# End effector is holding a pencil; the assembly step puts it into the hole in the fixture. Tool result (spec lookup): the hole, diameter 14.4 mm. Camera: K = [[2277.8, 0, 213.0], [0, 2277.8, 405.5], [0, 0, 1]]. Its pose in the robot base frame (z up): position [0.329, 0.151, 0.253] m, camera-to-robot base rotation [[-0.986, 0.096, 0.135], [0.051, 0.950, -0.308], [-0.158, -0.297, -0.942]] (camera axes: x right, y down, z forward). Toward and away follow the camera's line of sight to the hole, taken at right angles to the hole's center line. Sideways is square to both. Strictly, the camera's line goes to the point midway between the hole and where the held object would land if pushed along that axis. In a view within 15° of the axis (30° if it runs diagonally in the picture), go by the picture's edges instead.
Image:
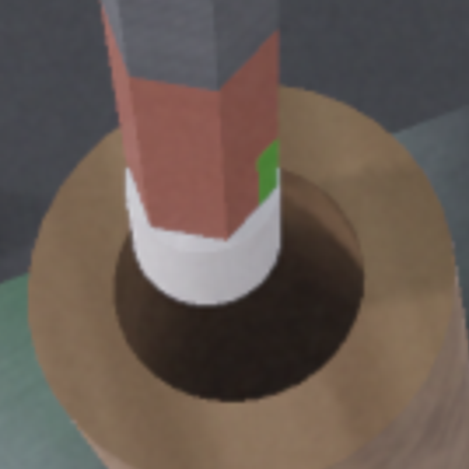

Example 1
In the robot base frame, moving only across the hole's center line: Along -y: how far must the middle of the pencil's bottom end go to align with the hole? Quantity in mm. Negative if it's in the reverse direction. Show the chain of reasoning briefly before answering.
Move right ≈ 0.7 mm, along [-0.95, -0.32, 0.00]
Move to the far side ≈ -1.4 mm, along [0.32, -0.95, 0.00]
y: 0.7 × -0.32 + -1.4 × -0.95 = 1.1 mm
Final answer: -1.1
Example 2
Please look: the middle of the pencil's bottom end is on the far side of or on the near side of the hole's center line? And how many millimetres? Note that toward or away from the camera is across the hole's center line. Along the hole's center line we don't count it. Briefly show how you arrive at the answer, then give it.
Bottom at [207, 243], hole at [238, 281]
Gap along the axis ≈ 3.4 mm
Pushed straight in, it lands at [217, 264]
Its miss has a component of 23.3 px to the far side
Scale that way ≈ 16.29 px/mm
Offset = 23.3 / 16.29 = 1.4 mm
Final answer: 1.4 mm to the far side
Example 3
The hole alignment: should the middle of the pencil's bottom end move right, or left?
right
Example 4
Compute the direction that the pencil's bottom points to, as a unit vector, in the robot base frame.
[0.13, 0.01, -0.99]
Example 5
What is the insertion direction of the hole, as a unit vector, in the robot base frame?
[0.00, 0.00, -1.00]
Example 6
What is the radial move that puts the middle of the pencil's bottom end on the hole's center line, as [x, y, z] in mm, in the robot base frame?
[-1.1, 1.1, 0.0]
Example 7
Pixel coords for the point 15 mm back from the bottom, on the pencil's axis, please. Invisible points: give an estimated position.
[198, 126]
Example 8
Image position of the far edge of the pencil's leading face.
[188, 196]
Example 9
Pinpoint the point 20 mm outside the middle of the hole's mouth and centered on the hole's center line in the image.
[176, 137]
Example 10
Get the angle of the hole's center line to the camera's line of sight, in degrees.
22
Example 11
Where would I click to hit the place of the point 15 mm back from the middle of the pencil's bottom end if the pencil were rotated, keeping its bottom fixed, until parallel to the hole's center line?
[158, 132]
